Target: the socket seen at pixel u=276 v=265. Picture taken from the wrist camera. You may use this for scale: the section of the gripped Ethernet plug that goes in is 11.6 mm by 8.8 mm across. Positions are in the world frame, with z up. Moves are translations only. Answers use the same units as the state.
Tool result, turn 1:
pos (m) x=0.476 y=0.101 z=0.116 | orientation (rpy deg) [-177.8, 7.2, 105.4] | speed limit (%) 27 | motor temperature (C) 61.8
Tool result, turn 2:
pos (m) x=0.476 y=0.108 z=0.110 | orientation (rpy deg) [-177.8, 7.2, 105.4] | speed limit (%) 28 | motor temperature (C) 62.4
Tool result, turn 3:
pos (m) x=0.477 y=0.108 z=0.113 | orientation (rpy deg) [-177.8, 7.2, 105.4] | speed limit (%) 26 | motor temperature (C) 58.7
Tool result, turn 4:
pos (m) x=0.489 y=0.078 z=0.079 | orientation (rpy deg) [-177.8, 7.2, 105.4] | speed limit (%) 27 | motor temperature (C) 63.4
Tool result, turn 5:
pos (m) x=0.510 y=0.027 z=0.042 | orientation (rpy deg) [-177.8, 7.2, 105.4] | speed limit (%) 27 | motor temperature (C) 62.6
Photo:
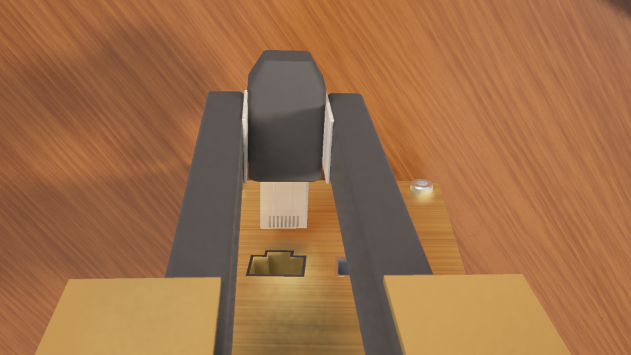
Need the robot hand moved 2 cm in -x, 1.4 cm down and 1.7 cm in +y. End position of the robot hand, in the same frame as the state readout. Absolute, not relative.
x=0.490 y=0.044 z=0.028
